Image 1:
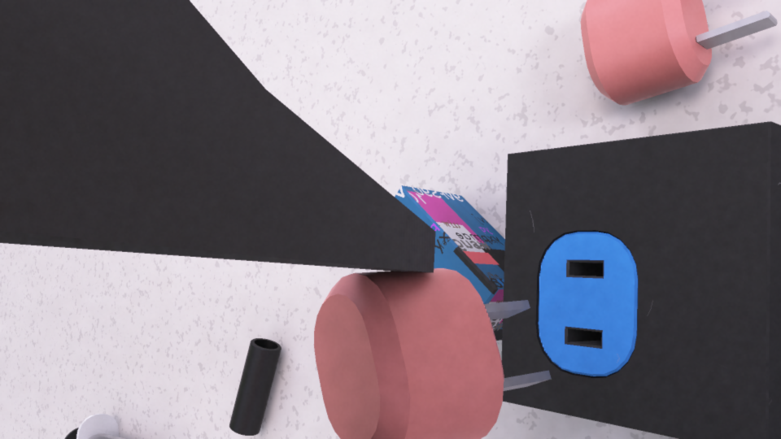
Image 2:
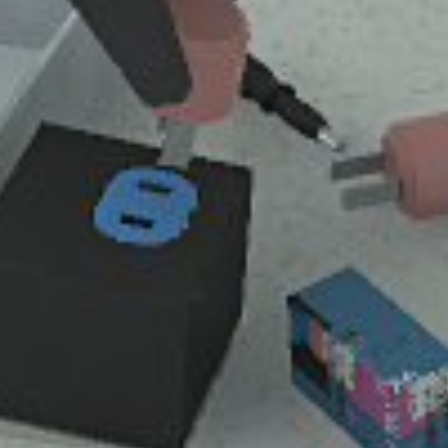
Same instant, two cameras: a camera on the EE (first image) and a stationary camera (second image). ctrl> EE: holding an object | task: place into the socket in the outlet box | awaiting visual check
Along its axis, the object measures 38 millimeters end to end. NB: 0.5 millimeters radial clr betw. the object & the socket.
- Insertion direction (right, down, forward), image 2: [-0.14, 0.82, 0.56]

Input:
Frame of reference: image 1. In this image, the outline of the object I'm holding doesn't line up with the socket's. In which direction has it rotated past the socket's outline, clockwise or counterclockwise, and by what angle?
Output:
Counterclockwise, 21°.

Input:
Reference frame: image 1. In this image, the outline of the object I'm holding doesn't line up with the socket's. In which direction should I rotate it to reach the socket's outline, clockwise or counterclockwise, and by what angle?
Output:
Clockwise, 21°.
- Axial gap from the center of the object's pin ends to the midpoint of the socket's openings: 12 mm
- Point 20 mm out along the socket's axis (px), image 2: (149, 136)

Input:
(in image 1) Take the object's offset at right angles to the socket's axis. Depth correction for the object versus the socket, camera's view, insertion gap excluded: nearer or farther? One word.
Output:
nearer
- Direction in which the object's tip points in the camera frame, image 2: [-0.26, 0.83, 0.50]

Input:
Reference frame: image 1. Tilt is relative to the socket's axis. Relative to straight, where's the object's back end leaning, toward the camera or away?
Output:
It's leaning away from the camera.

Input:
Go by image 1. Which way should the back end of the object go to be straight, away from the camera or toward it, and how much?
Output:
Toward the camera, 7 degrees.
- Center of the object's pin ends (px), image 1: (528, 343)
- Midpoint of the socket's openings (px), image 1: (583, 303)
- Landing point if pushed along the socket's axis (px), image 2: (169, 188)
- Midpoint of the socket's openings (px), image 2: (145, 204)
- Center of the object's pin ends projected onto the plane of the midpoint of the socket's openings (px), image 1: (567, 340)
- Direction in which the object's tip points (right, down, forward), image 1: [0.83, -0.01, 0.56]

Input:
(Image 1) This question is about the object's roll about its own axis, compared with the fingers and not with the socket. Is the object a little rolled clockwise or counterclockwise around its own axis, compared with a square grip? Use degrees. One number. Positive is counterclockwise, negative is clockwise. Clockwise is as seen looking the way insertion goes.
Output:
21
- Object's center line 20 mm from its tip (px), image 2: (187, 78)
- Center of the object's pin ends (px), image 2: (171, 148)

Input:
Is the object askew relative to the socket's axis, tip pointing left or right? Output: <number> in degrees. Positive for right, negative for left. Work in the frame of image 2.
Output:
-7
